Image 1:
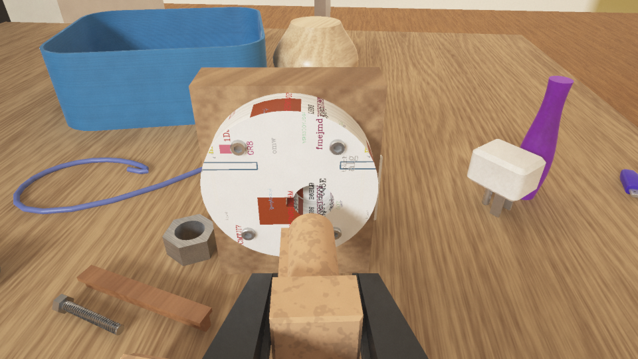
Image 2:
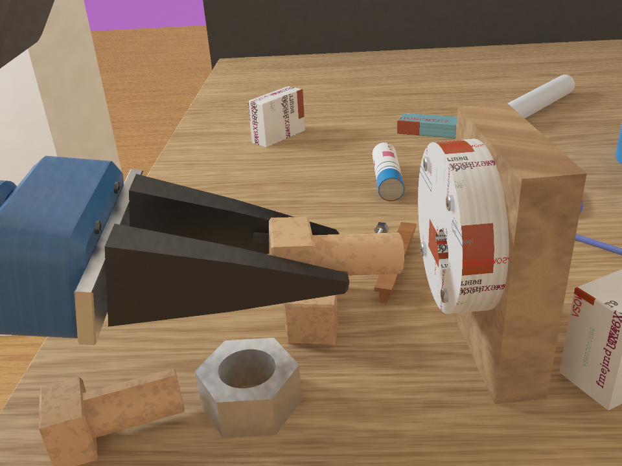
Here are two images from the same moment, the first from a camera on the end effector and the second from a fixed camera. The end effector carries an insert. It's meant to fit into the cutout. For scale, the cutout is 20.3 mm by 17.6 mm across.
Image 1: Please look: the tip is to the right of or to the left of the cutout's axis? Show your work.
Tip at (311, 231), cutout at (313, 202)
Gap along the axis ≈ 18.0 mm
Pushed straight in, it lands at (310, 202)
Its miss has a component of 2.6 px to the left
Scale that way ≈ 2.37 px/mm
Offset = 2.6 / 2.37 = 1.1 mm
So: left

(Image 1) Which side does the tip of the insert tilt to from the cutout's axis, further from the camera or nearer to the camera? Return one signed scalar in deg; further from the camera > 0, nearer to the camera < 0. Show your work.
Tip at (311, 231)
50 mm back along its center line: (315, 338)
If it were straight, that would be at (311, 347)
The difference has a component of 8.3 px nearer to the camera
At about 2.19 px/mm, that's 8.3 / 2.19 = 3.8 mm
Its rear end leans asin(3.8 / 50) = 4° that way, so its tip points further from the camera
So: 4

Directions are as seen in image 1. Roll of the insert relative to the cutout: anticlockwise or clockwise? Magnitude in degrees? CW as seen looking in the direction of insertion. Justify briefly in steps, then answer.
Across its tip, its midline runs from (286, 231) to (335, 230)
Matched to the cutout, that would run from (286, 231) to (335, 230)
So it's rolled about 0°
So: 0°

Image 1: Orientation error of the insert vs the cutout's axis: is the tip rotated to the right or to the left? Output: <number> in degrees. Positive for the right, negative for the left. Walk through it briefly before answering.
Tip at (311, 231)
50 mm back along its center line: (315, 338)
If it were straight, that would be at (311, 347)
The difference has a component of 4.0 px to the right
At about 3.56 px/mm, that's 4.0 / 3.56 = 1.1 mm
Its rear end leans asin(1.1 / 50) = 1° that way, so its tip points to the left
So: -1
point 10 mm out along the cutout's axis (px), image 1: (313, 217)
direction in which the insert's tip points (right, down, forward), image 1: [-0.04, -0.48, 0.88]
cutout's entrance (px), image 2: (442, 249)
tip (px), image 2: (399, 253)
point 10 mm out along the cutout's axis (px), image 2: (419, 252)
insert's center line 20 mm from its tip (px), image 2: (352, 254)
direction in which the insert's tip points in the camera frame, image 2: [1.00, -0.03, 0.09]
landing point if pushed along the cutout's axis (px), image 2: (442, 249)

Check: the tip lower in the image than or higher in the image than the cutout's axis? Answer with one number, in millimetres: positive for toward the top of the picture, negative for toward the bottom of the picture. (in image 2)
0.2

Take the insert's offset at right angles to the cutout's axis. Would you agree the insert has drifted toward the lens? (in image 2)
No

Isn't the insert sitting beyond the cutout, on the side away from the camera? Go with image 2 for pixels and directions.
Yes
